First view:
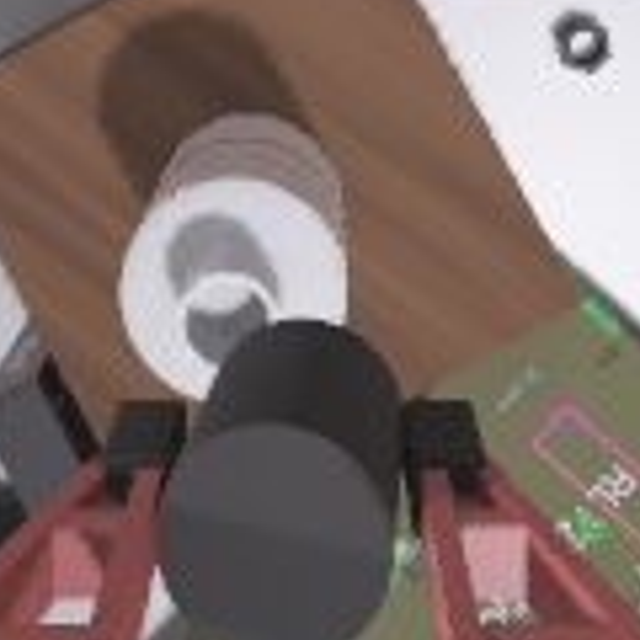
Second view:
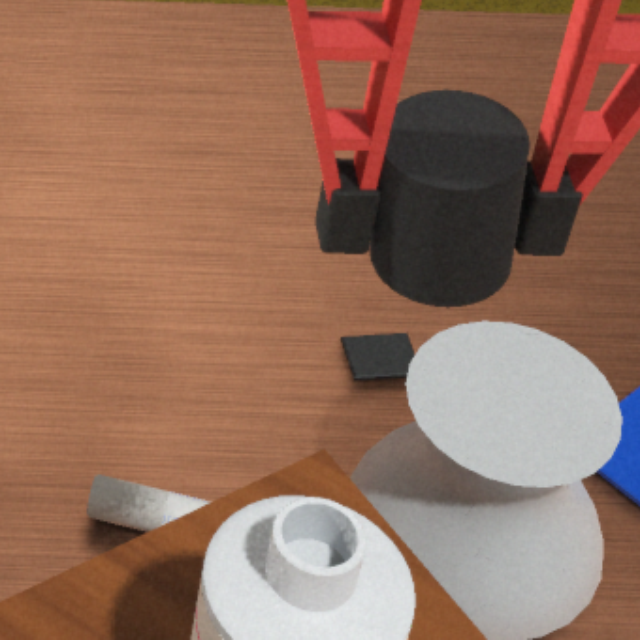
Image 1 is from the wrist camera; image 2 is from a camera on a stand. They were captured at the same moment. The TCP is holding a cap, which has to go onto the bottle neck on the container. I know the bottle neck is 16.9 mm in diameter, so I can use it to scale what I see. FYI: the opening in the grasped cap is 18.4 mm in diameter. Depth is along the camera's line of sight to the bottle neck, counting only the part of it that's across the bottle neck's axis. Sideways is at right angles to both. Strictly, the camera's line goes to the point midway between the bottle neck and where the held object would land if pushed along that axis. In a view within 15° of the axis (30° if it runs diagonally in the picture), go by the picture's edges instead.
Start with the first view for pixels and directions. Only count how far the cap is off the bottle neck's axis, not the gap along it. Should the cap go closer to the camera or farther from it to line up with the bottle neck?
Farther
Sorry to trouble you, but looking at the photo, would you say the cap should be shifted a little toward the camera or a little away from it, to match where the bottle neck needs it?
away
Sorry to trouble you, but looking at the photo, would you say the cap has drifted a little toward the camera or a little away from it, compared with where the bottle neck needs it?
toward
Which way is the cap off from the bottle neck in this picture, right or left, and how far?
Right, 11.9 mm
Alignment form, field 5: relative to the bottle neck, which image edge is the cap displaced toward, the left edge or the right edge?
Right edge
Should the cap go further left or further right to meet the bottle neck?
left
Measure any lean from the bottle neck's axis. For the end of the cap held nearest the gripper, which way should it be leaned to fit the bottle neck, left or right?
right
